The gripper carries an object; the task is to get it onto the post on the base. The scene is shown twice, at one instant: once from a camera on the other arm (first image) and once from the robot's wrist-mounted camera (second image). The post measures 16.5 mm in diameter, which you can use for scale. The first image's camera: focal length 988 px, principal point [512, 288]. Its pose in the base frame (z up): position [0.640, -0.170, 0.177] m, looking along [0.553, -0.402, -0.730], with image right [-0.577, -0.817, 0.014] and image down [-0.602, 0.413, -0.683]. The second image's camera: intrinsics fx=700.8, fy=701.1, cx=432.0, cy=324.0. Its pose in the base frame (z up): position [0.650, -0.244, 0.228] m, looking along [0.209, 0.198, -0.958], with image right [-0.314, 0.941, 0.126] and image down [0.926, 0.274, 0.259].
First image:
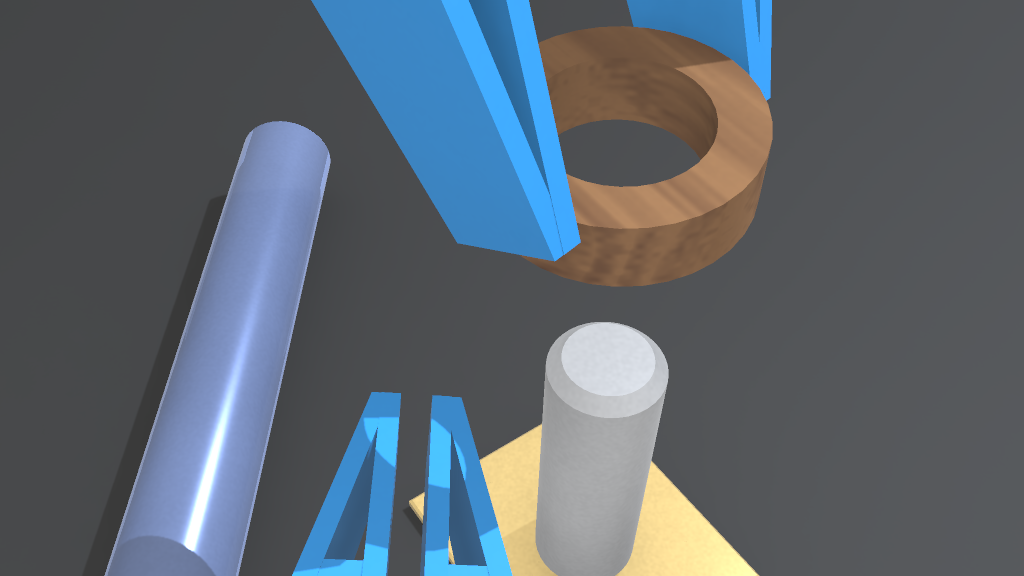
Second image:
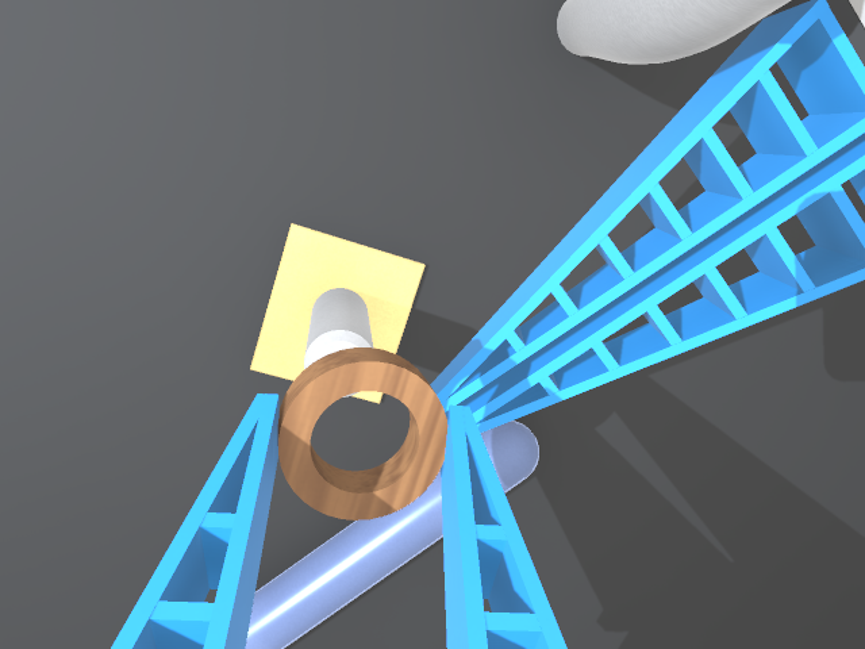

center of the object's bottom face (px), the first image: [617, 179]
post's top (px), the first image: [608, 358]
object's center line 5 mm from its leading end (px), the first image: [619, 145]
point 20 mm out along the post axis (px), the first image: [622, 251]
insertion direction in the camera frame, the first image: [-0.01, 0.68, 0.73]
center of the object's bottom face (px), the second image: [359, 423]
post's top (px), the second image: [340, 366]
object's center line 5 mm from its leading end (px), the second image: [362, 434]
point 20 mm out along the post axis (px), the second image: [340, 398]
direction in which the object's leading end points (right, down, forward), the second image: [-0.22, -0.25, 0.94]
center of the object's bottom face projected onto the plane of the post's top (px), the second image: [355, 366]
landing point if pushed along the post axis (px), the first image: [594, 375]

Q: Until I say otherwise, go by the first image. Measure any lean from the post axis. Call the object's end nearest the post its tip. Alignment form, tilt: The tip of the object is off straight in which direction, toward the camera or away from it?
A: The tip is off straight by 5° away from the camera.

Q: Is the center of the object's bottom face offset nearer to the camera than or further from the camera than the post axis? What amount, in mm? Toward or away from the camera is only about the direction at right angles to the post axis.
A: nearer, 3.2 mm

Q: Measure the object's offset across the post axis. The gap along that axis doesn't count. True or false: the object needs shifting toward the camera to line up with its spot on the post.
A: False

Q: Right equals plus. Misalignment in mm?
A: -1.5 mm

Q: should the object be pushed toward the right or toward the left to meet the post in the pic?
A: toward the right

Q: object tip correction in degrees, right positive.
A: -2

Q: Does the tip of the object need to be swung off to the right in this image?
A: No.

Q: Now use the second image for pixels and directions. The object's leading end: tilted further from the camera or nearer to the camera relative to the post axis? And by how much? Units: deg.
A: 0°
